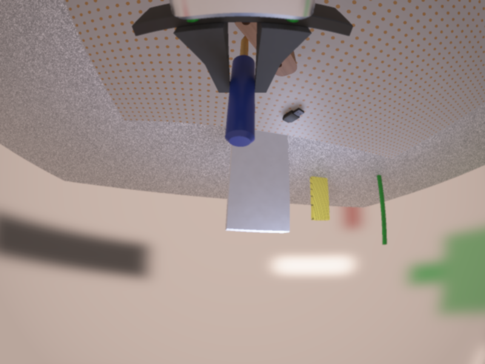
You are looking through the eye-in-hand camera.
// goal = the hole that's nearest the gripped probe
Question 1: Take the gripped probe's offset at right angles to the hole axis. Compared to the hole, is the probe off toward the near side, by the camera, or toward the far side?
Toward the far side, 6.6 mm.
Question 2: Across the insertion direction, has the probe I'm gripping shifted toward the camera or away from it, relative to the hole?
It has shifted away from the camera.
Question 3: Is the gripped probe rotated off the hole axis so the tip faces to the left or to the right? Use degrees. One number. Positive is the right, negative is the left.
-1
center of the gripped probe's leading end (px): (245, 36)
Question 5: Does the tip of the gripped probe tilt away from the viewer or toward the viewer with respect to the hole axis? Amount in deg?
away, 1 degree
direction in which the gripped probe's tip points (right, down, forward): [0.03, -0.95, 0.30]
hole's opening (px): (245, 21)
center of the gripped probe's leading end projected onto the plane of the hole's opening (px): (245, 28)
